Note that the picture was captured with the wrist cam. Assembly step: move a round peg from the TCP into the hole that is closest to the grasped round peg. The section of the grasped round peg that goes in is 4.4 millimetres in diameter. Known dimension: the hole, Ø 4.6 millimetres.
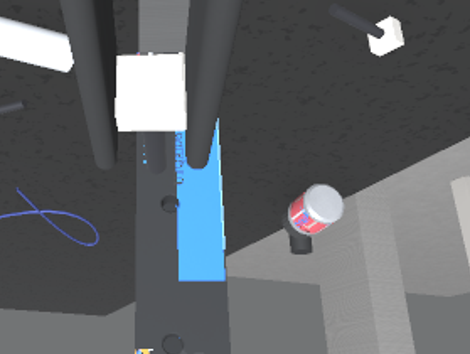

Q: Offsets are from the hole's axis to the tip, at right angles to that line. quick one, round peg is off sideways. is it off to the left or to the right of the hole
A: to the left
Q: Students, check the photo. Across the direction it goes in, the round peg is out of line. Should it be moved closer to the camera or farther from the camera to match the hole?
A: Farther
